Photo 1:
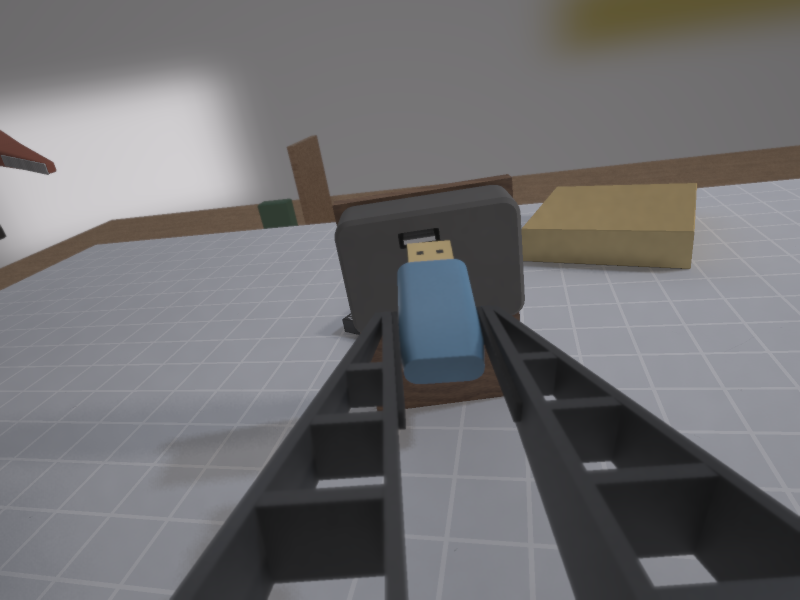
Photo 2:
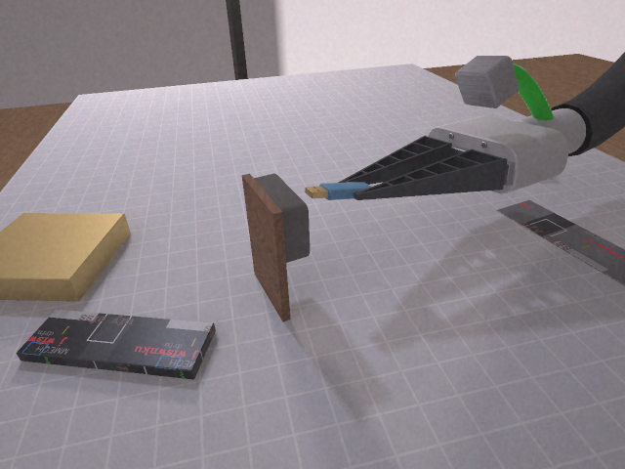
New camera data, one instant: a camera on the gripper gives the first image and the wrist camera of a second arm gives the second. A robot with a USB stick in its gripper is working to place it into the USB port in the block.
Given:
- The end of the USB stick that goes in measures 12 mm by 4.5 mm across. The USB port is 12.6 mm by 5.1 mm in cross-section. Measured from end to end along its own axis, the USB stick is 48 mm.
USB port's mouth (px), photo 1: (419, 238)
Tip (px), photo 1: (428, 248)
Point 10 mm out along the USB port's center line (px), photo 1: (420, 249)
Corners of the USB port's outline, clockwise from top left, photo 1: (397, 233), (438, 227), (440, 243), (400, 249)
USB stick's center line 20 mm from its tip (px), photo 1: (434, 290)
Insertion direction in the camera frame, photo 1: [0.00, -0.43, 0.90]
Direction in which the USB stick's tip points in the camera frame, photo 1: [-0.02, -0.60, 0.80]
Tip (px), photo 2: (308, 192)
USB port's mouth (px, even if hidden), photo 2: (292, 199)
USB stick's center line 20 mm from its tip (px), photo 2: (334, 191)
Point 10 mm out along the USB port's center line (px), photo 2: (306, 196)
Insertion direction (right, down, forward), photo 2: [-0.91, 0.26, -0.34]
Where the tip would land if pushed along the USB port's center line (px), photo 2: (291, 196)
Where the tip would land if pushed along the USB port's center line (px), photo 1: (426, 234)
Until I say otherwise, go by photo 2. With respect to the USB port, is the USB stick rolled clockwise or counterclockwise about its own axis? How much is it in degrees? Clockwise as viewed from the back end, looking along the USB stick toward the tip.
4 degrees clockwise
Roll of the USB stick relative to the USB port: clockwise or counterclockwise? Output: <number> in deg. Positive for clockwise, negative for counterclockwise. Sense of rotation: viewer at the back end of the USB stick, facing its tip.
4
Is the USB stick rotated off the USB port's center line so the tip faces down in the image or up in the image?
Up
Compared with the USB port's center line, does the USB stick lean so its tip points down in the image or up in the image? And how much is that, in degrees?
10 degrees up
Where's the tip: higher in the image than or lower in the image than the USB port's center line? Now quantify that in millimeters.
2.0 mm higher
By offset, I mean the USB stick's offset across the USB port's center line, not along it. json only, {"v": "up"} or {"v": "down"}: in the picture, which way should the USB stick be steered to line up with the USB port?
{"v": "down"}
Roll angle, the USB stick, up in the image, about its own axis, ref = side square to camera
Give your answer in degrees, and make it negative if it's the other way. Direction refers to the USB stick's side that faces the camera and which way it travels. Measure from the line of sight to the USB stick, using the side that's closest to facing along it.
-21
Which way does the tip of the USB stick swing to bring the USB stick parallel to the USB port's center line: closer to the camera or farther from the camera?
Farther
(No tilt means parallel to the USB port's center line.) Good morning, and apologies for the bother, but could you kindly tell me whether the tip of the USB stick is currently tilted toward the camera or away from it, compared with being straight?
Toward
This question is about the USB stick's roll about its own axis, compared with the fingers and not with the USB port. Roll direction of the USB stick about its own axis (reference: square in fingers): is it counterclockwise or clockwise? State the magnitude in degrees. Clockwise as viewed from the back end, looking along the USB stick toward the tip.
2 degrees counterclockwise
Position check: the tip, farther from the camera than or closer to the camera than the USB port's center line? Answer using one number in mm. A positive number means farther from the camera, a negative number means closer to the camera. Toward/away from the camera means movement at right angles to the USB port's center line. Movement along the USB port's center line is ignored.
1.6
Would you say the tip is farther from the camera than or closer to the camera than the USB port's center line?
Farther
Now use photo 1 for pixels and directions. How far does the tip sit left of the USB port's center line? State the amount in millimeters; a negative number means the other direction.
-2.3
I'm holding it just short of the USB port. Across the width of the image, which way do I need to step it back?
To the left.
